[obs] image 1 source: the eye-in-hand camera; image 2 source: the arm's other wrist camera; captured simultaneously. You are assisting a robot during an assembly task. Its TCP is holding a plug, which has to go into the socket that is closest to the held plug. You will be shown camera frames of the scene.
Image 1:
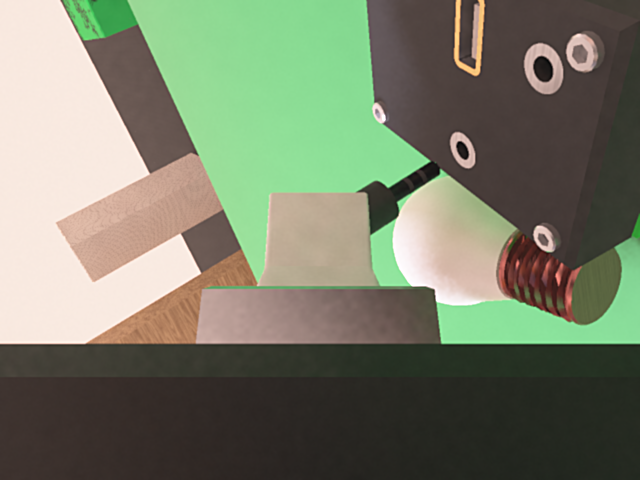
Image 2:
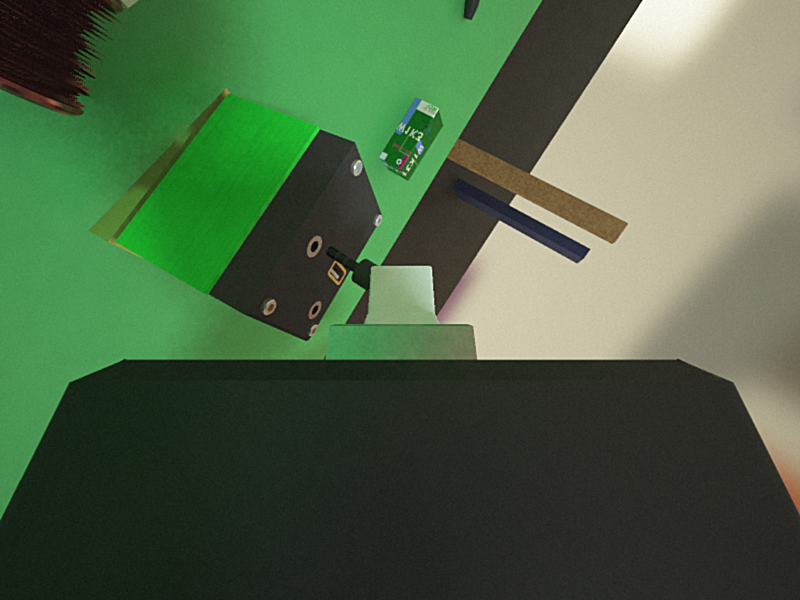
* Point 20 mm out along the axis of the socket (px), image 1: (381, 188)
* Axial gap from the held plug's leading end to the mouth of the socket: 6.3 mm

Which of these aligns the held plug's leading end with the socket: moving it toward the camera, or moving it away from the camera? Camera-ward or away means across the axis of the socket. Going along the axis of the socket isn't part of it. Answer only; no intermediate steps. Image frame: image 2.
Away
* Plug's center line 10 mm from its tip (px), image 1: (399, 190)
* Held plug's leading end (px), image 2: (328, 250)
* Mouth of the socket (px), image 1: (462, 150)
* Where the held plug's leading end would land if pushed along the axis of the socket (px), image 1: (460, 155)
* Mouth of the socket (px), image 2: (314, 246)

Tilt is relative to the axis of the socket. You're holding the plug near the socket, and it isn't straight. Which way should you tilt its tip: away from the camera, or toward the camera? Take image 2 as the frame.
toward

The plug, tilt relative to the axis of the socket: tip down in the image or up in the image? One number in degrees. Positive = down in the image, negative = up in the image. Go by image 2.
-6

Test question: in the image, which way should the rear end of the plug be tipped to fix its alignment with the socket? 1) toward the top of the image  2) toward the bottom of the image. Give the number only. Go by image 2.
1
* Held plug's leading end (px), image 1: (436, 167)
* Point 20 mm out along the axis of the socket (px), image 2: (363, 269)

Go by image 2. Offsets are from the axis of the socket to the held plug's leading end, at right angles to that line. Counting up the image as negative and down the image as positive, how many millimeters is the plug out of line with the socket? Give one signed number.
-0.9 mm

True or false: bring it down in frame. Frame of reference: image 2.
True
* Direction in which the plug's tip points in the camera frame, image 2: [-0.80, -0.51, 0.30]
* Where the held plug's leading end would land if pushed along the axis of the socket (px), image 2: (313, 243)

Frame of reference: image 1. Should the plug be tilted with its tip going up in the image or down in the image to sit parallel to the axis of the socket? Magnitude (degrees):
6 deg down
